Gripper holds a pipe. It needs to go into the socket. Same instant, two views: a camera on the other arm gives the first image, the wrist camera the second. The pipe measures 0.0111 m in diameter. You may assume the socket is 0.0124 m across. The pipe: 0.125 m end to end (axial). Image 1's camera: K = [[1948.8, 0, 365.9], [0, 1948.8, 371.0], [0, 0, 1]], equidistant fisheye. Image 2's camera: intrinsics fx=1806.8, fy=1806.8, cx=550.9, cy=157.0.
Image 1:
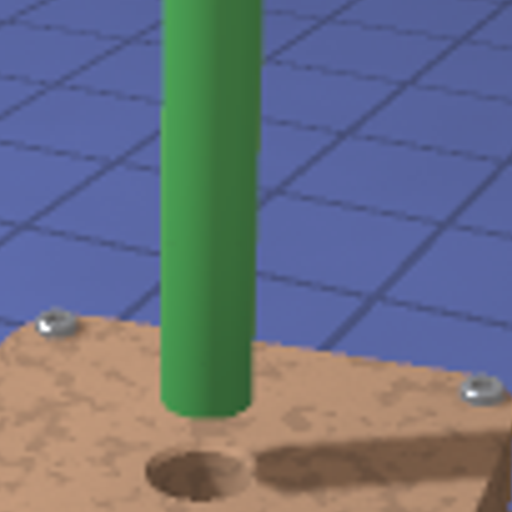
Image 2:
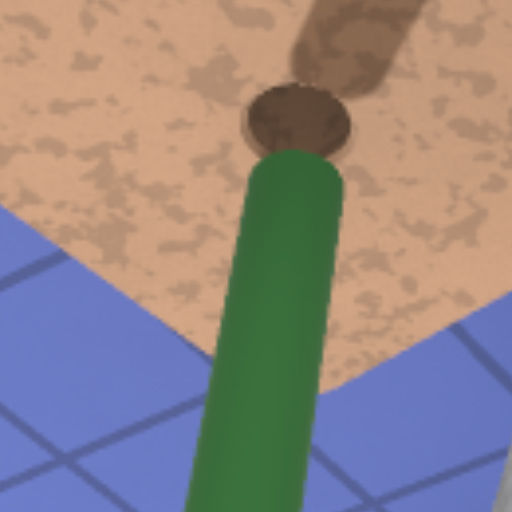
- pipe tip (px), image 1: (207, 397)
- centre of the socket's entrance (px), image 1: (202, 470)
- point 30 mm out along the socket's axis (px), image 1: (199, 247)
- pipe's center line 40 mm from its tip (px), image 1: (212, 79)
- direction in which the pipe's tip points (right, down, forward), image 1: [-0.05, 0.89, 0.45]
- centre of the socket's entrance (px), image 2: (298, 127)
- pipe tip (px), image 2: (296, 186)
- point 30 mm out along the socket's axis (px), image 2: (269, 312)
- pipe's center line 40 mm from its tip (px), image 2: (252, 458)
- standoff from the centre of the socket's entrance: 10.5 mm
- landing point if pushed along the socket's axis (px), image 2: (306, 126)
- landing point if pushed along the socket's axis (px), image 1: (207, 473)
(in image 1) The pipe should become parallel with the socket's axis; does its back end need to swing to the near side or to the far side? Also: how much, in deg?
near side, 1°
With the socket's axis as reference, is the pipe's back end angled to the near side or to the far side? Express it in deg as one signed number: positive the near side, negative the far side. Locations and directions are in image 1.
-1
